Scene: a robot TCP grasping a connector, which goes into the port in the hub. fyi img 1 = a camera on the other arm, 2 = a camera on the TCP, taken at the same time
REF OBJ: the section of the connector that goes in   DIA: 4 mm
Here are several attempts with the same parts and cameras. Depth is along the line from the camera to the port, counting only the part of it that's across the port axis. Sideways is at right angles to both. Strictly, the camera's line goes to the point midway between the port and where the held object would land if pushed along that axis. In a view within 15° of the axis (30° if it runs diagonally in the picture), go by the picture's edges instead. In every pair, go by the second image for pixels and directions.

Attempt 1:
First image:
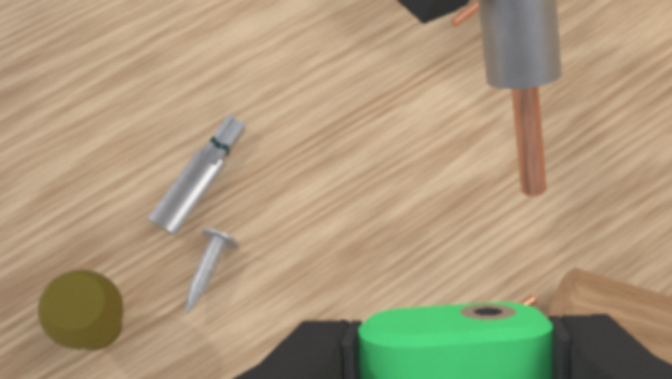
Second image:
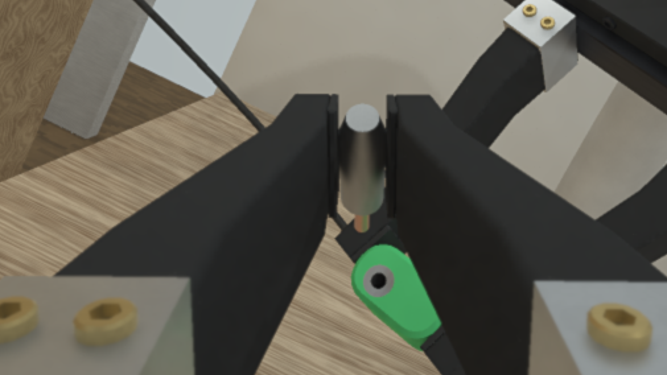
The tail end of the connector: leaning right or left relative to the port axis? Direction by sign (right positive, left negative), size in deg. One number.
14.7

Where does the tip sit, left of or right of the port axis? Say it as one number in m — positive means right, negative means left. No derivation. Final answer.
0.000

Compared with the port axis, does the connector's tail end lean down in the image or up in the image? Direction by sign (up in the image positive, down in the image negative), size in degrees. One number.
3.0

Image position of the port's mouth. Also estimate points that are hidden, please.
(378, 280)

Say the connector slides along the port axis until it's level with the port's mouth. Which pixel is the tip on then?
(378, 251)

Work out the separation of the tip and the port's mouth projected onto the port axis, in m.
0.020

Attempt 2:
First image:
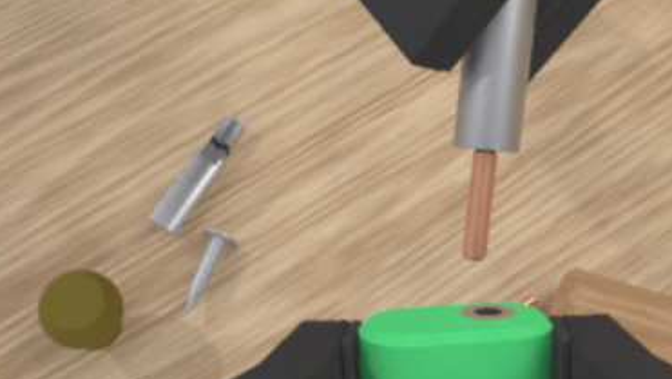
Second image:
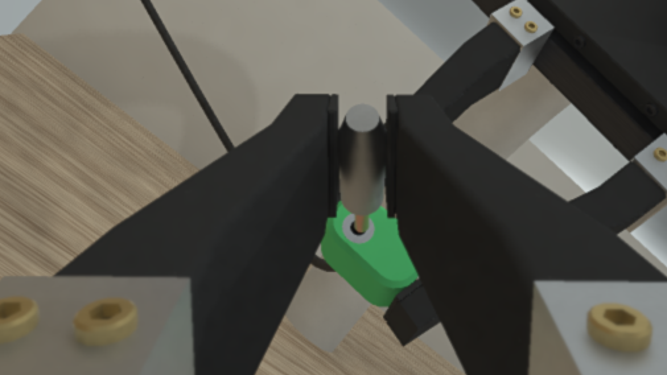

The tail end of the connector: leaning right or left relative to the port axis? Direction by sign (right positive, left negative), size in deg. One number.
-9.2

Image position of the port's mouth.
(358, 227)

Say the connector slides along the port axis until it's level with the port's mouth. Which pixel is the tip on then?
(357, 238)

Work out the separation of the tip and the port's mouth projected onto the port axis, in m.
0.008

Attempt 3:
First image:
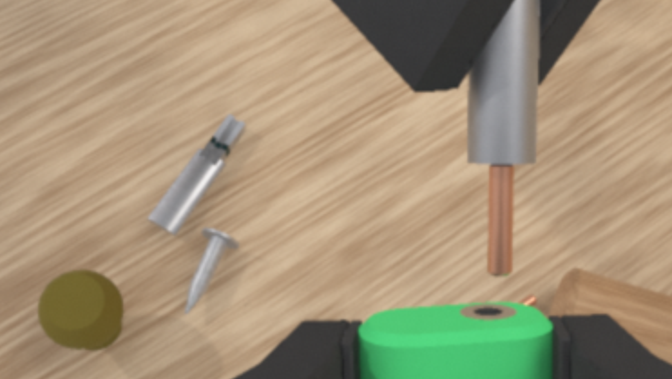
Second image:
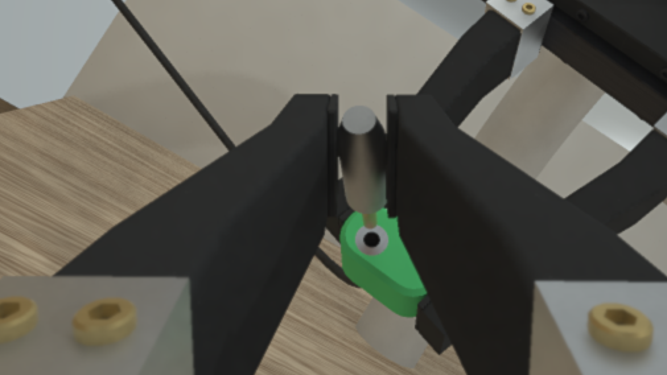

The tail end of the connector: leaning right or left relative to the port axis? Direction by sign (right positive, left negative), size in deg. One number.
-3.3

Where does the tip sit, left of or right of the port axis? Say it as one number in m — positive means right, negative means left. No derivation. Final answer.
-0.001

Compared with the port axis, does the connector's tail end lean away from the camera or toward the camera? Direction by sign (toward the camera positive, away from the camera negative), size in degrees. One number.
1.6

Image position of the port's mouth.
(371, 239)

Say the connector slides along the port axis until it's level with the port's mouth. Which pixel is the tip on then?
(370, 232)

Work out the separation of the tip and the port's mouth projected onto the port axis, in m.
0.006

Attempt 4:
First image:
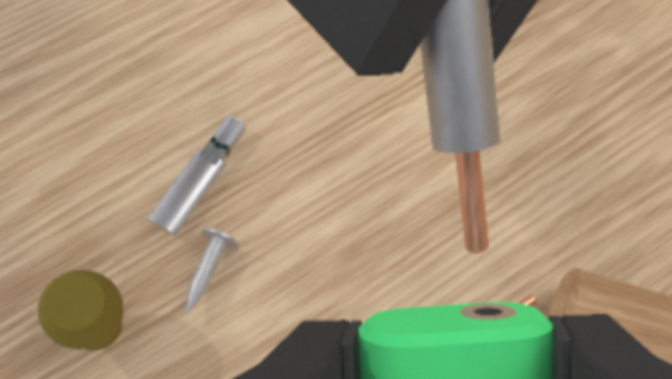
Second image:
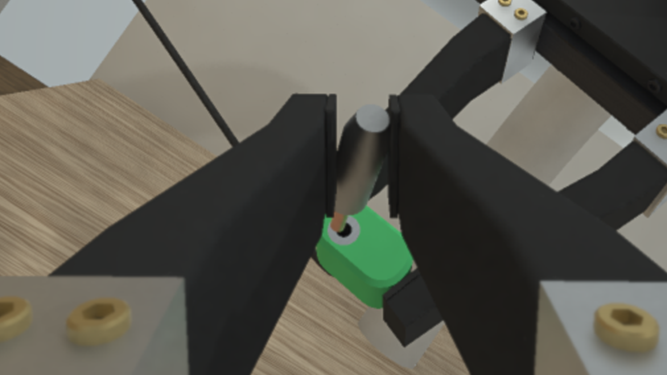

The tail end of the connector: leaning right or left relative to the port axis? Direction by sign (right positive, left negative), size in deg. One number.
9.6

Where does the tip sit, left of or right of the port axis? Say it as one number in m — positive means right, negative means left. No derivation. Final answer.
-0.002

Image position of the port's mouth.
(343, 229)

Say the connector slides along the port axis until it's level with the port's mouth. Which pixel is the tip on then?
(337, 240)

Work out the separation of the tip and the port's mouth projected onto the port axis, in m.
0.010

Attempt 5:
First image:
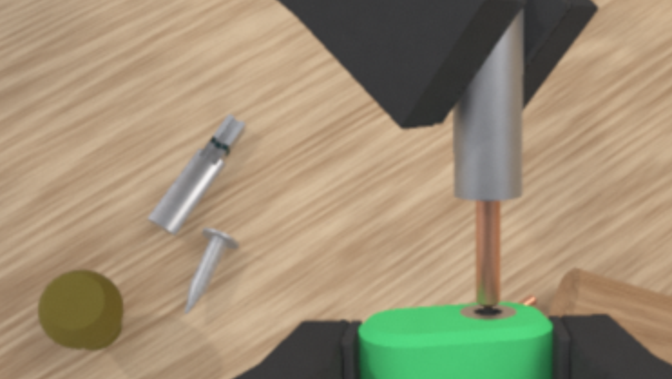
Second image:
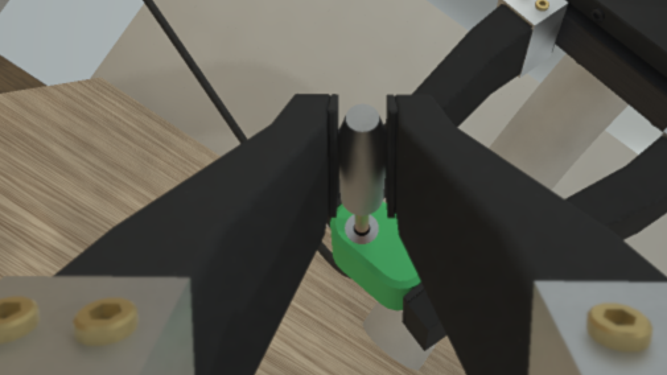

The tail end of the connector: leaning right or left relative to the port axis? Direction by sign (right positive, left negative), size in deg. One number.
0.0

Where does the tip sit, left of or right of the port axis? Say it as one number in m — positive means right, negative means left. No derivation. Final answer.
0.000

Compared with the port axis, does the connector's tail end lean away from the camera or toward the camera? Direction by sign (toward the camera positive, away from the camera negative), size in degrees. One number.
0.0

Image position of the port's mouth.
(361, 228)

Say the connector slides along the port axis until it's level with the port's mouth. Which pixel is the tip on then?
(361, 228)

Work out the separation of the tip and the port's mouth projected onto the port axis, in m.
0.001
